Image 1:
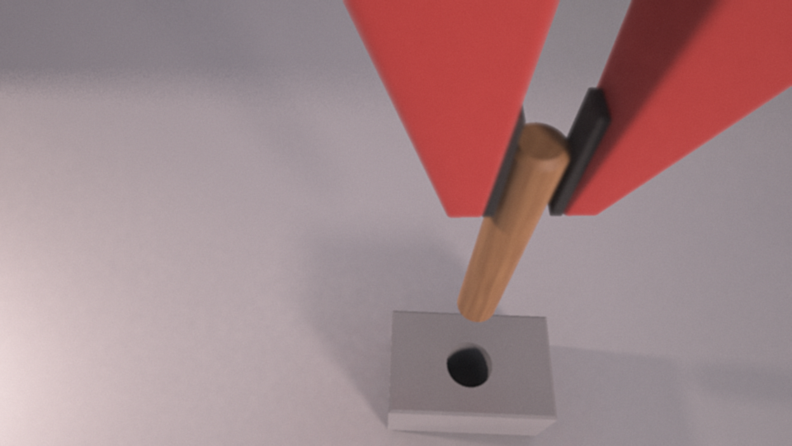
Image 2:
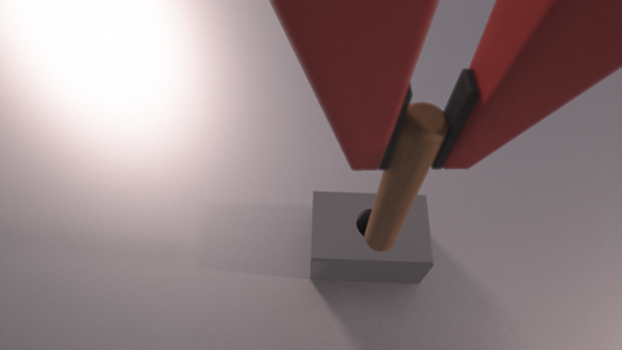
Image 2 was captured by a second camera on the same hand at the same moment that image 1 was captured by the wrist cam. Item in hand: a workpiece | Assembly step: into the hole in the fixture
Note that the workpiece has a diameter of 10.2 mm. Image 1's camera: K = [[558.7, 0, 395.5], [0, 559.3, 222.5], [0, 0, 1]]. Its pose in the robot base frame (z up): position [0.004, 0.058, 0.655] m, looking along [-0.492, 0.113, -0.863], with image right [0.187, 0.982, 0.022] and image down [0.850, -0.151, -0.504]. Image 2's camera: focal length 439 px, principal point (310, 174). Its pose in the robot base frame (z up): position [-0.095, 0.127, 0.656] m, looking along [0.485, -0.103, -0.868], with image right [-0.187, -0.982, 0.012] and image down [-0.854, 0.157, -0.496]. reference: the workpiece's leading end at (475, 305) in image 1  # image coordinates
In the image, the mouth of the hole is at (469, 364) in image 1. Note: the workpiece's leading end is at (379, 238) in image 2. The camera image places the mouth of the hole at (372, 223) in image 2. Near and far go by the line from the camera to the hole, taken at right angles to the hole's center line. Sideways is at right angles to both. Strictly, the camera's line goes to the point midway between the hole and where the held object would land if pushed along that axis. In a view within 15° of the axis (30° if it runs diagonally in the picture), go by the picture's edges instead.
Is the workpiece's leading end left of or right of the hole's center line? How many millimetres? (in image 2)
right, 4.0 mm
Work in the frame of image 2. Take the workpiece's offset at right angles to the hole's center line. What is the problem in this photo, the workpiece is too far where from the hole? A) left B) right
B
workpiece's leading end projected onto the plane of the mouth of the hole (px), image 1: (468, 324)
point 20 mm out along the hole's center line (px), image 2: (380, 200)
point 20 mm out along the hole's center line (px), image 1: (480, 341)
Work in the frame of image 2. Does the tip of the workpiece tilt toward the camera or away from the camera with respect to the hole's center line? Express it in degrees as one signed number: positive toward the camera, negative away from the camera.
-1
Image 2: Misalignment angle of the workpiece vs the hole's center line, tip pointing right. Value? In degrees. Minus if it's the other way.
0
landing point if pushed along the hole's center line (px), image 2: (373, 252)
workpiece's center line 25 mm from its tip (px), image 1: (492, 262)
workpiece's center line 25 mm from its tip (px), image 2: (391, 207)
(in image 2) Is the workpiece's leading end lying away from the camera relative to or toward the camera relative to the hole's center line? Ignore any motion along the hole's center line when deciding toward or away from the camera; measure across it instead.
toward
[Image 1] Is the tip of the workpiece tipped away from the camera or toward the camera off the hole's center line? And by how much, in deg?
toward, 1°
